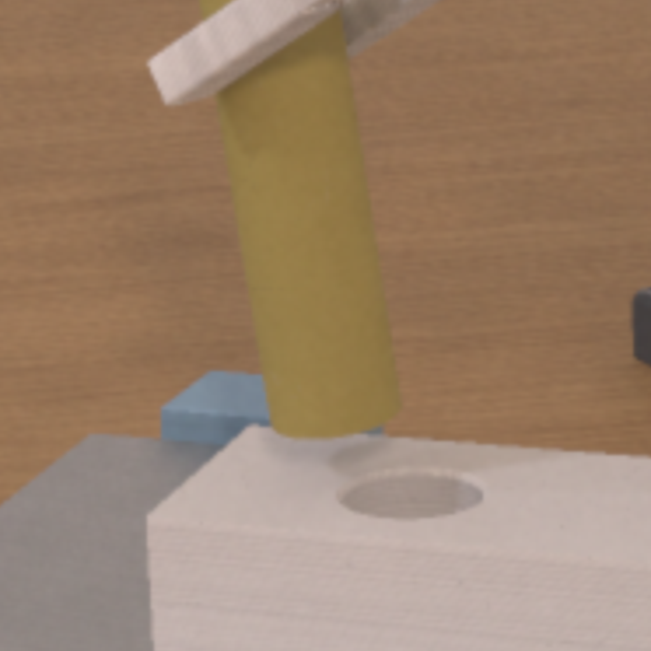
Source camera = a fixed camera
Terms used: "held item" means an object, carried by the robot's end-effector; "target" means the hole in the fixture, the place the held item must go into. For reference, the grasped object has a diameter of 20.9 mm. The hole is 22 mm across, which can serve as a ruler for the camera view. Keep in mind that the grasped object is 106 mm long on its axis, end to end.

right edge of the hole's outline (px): [483, 490]
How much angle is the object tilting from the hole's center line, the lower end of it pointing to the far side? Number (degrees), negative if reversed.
2
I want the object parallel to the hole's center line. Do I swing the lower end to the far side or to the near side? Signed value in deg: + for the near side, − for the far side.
2
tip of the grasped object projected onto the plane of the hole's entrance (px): [338, 469]
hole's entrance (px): [412, 492]
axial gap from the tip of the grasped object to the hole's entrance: 9 mm
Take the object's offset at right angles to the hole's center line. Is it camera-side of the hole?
No.
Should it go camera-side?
Yes.
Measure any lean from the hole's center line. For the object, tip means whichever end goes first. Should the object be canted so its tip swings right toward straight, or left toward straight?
Left
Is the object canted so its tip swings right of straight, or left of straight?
Right
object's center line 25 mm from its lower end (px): [312, 265]
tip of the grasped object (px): [336, 414]
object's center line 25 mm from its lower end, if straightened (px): [330, 261]
